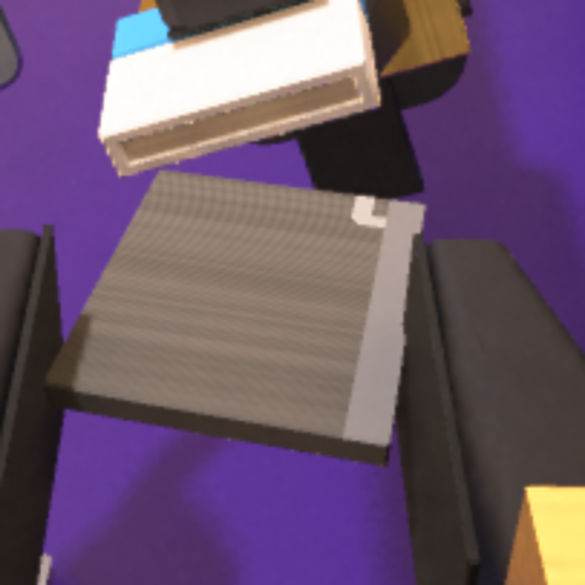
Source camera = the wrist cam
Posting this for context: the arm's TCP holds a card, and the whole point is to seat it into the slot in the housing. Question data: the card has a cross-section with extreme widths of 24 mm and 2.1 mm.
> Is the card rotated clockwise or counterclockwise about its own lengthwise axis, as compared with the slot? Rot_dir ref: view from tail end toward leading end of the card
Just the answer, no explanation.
clockwise
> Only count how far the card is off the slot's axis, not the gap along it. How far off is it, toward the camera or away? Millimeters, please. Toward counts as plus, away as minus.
+2 mm
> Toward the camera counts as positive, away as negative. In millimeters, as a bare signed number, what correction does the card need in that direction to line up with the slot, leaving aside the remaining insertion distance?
-2
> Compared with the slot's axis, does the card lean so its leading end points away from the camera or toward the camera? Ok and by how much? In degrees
9.4 deg away
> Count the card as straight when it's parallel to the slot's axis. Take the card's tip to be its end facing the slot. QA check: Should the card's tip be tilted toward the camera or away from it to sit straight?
The tip should be tilted 9.4° toward the camera.
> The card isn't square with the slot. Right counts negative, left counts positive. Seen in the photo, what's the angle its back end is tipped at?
11.2°
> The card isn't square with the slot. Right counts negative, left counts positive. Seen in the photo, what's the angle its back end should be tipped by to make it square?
-11.2°
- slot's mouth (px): (237, 122)
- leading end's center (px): (288, 195)
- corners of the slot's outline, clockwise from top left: (119, 144), (352, 78), (359, 99), (129, 163)
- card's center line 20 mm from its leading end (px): (244, 323)
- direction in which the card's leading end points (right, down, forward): [0.26, -0.41, 0.88]
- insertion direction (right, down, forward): [0.06, -0.55, 0.83]
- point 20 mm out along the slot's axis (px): (236, 256)
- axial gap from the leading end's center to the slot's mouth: 14 mm
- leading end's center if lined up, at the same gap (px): (236, 210)
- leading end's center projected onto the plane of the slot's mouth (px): (285, 108)
